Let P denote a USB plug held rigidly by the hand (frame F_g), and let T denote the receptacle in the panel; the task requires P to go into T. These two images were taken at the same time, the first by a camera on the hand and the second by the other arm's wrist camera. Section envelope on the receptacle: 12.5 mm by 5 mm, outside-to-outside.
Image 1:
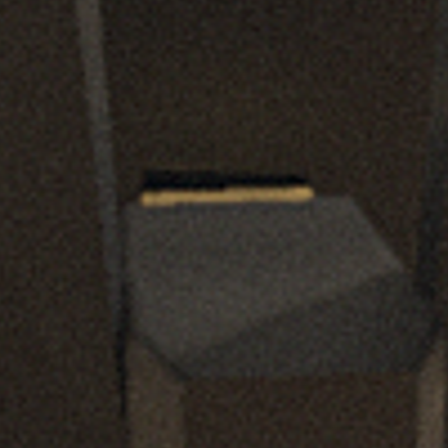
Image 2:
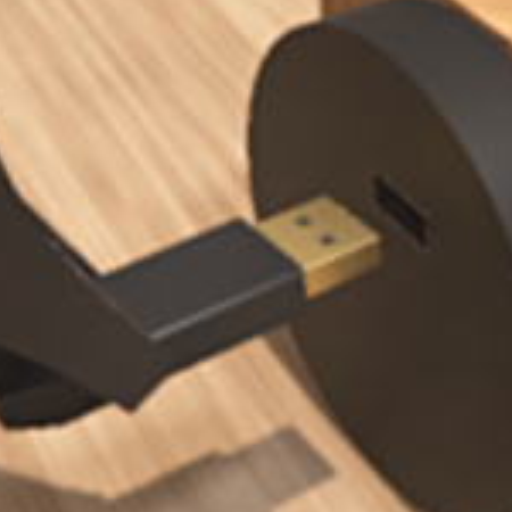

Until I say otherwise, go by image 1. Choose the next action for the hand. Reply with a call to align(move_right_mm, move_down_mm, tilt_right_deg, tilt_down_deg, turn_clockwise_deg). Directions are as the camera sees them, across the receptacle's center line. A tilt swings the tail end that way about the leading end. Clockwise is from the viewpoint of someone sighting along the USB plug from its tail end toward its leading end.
align(0.0, 0.0, -3, 0, 4)
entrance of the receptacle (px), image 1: (225, 207)
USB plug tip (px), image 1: (226, 224)
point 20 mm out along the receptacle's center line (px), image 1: (229, 258)
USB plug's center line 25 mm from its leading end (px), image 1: (254, 300)
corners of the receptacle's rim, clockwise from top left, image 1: (142, 167), (311, 176), (306, 246), (140, 238)
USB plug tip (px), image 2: (353, 229)
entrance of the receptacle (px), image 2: (401, 211)
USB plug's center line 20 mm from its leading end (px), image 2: (219, 287)
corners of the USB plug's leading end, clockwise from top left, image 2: (325, 194), (380, 236), (381, 265), (327, 223)
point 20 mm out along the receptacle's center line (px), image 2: (267, 262)
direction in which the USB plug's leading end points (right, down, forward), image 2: [0.80, -0.38, 0.46]
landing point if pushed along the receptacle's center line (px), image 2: (401, 211)
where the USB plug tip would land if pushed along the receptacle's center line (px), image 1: (225, 207)
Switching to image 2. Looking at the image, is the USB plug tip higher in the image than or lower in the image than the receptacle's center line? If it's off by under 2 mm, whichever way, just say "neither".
neither
